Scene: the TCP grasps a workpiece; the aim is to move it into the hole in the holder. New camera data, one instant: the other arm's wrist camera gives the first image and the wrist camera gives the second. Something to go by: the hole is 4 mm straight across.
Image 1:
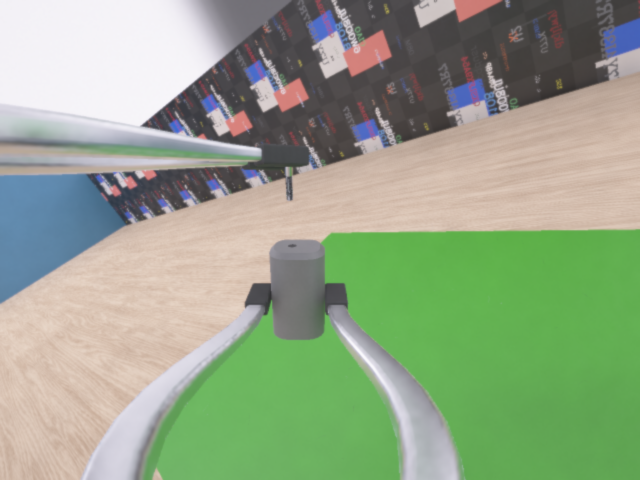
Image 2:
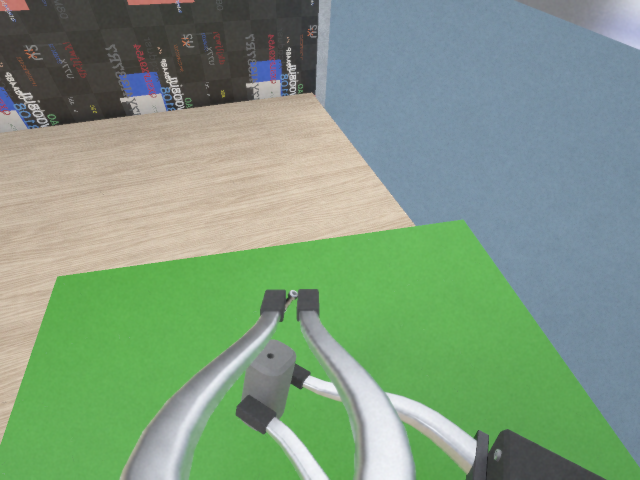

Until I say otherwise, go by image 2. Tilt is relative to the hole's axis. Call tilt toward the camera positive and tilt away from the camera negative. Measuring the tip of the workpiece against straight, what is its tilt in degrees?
-8.3°

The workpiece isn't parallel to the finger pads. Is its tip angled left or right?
left

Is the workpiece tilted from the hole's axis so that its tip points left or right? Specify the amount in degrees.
left, 18.0 degrees

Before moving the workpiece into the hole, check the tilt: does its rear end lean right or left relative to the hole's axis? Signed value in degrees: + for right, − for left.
18.0
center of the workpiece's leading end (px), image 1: (289, 199)
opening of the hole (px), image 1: (292, 245)
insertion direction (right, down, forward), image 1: [0.00, 0.94, 0.34]
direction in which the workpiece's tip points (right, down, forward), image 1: [-0.03, 0.77, 0.64]
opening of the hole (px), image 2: (270, 355)
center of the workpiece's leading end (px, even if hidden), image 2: (273, 323)
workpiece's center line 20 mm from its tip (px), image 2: (291, 296)
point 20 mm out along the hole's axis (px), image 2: (276, 325)
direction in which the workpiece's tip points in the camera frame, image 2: [-0.49, 0.74, 0.46]
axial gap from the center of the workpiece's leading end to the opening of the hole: 0.021 m
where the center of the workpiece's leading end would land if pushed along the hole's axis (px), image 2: (267, 355)
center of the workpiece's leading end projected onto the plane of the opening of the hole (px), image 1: (291, 244)
